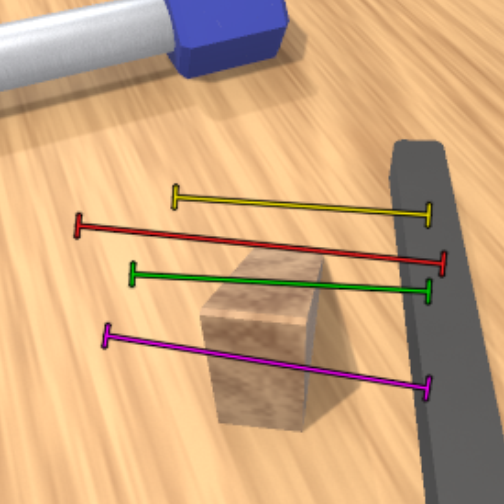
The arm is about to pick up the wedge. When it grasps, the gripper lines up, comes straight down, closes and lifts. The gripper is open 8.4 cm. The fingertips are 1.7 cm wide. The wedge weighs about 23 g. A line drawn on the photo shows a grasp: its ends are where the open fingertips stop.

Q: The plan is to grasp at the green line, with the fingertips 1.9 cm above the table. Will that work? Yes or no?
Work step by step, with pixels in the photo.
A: Open fingertips: (132, 274) and (428, 291)
Way in: clear.
The fingers overlap it by 1.1 cm from their tips.
Width at the pads: 2.2 cm
Once gripped, the pads press on it head-on.
Weight: about 23 g
Center of mass: (270, 325), 1.1 cm horizontally from the middle of where it's gripped
The pads can hold that.
Answer: Yes
